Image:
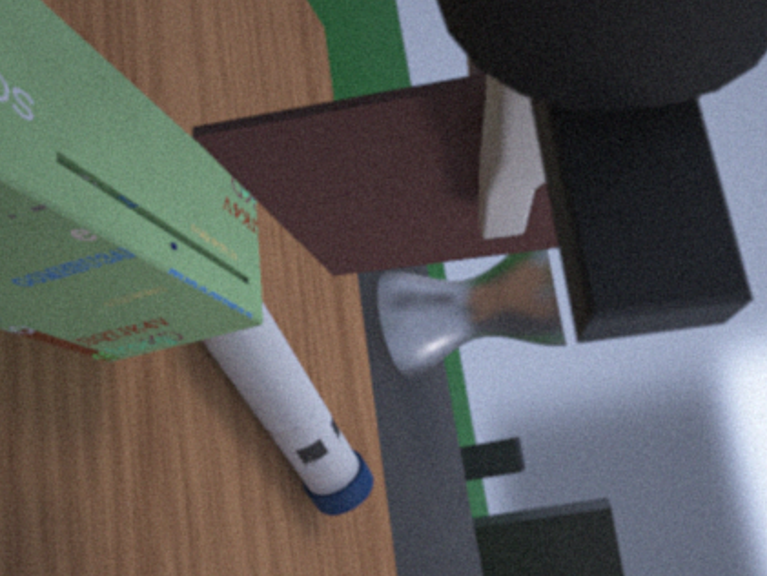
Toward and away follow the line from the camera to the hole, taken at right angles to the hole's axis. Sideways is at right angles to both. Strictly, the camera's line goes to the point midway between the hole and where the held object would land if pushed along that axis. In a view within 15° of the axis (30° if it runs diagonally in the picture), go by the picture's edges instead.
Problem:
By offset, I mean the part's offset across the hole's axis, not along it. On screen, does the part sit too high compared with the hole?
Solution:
No
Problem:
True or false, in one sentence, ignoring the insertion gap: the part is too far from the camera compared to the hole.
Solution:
False, it is not too far from the camera.
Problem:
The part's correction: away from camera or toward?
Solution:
Away from the camera.
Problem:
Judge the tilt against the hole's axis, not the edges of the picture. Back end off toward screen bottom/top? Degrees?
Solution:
Toward screen bottom, 6.4°
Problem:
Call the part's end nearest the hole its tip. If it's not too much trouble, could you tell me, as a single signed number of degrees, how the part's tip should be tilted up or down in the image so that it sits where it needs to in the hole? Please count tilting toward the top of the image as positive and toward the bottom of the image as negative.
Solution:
-6.4°
